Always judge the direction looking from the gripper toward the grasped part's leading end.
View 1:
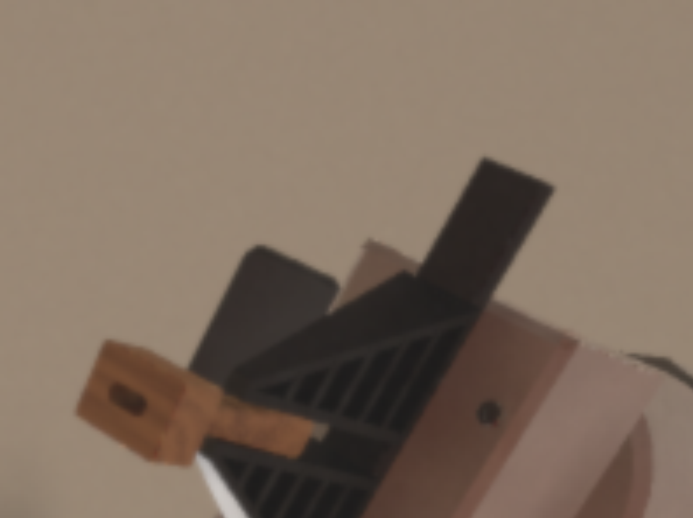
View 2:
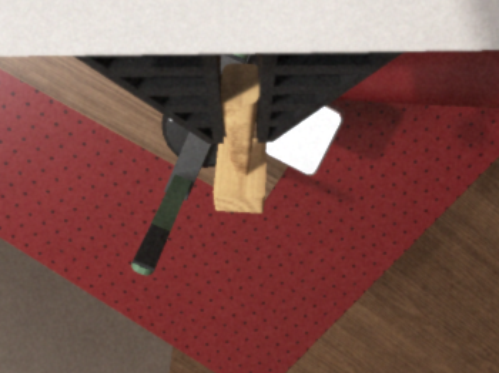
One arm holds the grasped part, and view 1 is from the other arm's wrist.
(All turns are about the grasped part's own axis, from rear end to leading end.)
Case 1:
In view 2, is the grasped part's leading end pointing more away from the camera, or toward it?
Away

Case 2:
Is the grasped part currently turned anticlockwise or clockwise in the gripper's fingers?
Clockwise
